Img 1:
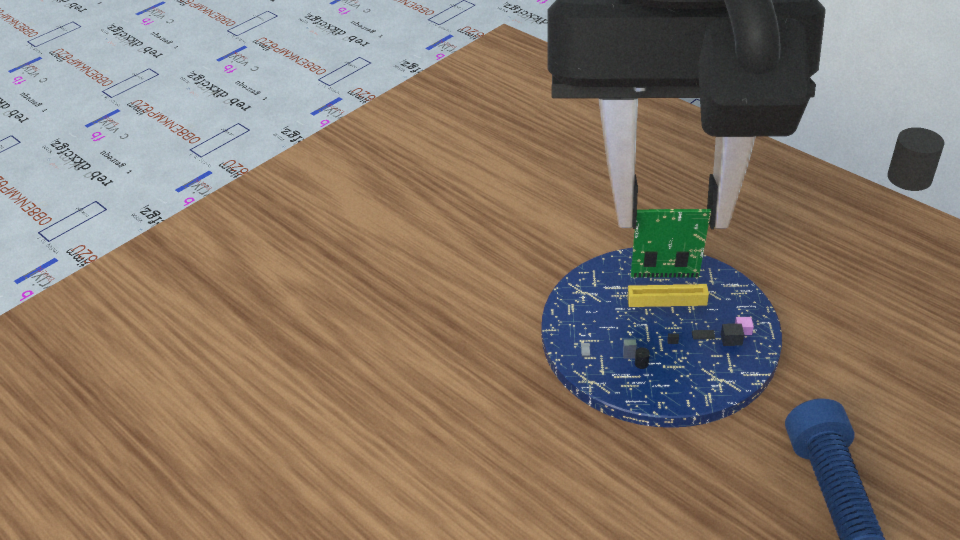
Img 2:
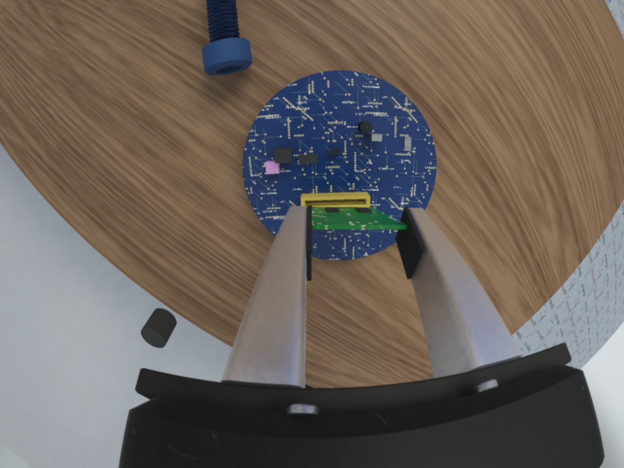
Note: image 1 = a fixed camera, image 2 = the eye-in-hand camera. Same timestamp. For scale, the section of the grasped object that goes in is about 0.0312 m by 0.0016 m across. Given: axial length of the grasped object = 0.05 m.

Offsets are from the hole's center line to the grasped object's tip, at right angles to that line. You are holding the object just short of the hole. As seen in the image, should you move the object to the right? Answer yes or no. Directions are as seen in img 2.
No
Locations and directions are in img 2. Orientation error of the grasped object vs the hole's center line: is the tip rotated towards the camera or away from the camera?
Away
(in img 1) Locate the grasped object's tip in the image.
[664, 276]
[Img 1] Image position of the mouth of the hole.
[668, 290]
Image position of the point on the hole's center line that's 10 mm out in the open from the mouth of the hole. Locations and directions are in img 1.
[669, 274]
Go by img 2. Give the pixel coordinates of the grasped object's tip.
[341, 208]
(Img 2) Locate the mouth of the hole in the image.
[335, 202]
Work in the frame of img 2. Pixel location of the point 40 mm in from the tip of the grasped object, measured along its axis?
[356, 222]
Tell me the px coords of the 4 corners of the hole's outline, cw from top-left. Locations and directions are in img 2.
[304, 201], [366, 199], [366, 204], [305, 206]
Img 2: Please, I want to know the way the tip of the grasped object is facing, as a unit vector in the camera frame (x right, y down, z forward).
[-0.01, -0.21, 0.98]
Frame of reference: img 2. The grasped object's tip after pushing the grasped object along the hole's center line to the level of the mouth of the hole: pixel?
[340, 202]
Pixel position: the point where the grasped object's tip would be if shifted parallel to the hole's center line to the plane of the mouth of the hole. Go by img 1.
[663, 290]
